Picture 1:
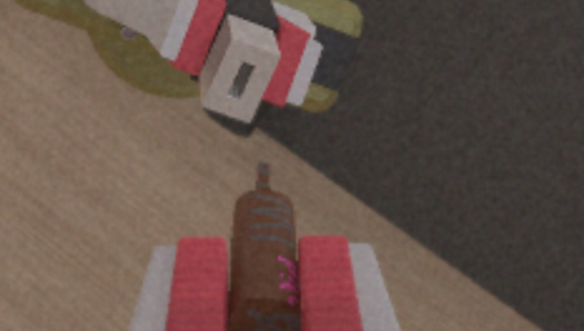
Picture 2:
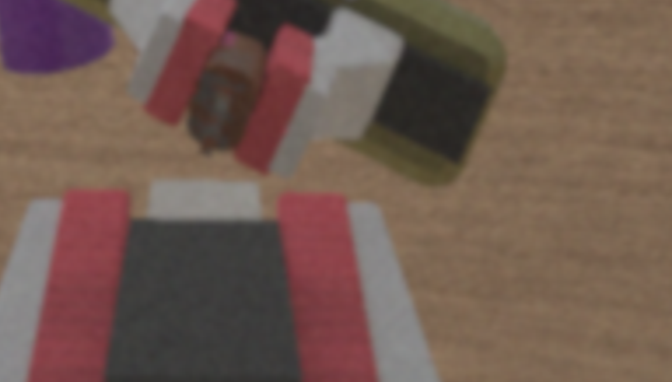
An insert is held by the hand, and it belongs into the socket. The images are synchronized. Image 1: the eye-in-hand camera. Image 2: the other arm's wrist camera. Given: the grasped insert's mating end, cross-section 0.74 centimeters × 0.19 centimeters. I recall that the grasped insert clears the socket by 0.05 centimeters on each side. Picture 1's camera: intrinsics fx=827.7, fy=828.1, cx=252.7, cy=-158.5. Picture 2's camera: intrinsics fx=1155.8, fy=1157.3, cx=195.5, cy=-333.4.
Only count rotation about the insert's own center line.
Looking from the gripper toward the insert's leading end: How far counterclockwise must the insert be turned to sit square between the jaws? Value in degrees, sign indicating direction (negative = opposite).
6
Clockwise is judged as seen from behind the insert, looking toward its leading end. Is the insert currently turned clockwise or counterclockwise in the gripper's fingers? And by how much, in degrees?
Clockwise, 6°
